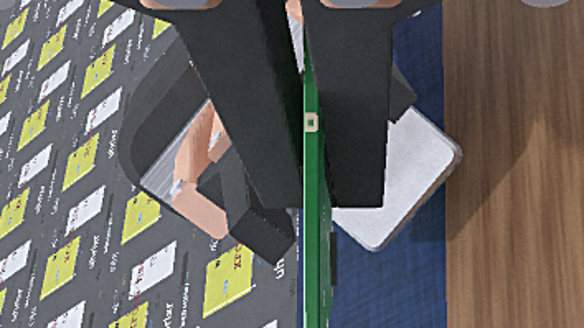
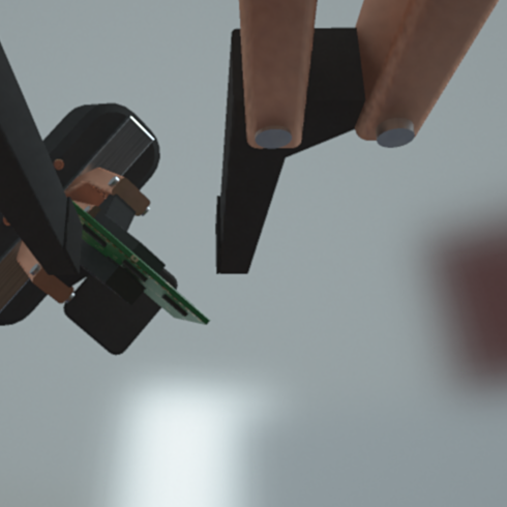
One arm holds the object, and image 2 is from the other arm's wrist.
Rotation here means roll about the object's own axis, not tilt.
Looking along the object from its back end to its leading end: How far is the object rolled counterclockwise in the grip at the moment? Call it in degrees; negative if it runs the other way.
0
